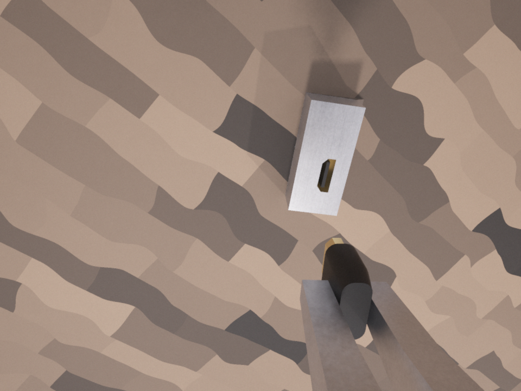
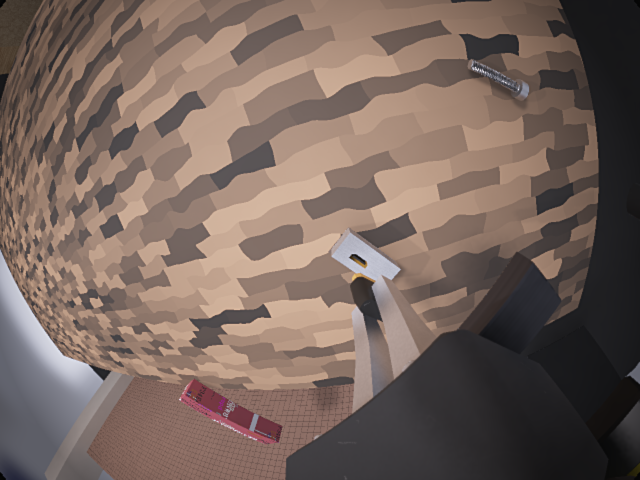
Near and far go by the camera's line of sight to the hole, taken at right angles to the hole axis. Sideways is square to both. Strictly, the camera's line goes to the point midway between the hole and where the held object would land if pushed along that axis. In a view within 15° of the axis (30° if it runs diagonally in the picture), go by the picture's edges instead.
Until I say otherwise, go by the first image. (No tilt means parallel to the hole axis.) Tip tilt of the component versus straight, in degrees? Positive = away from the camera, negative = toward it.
+4°
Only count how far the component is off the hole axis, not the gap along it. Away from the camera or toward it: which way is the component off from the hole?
away
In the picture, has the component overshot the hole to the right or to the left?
It has overshot to the left.
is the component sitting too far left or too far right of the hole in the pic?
too far left
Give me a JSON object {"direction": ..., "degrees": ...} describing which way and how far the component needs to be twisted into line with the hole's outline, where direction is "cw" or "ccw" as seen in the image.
{"direction": "cw", "degrees": 5}
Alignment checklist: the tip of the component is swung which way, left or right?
left
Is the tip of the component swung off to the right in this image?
No.
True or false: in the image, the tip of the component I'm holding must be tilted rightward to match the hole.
True
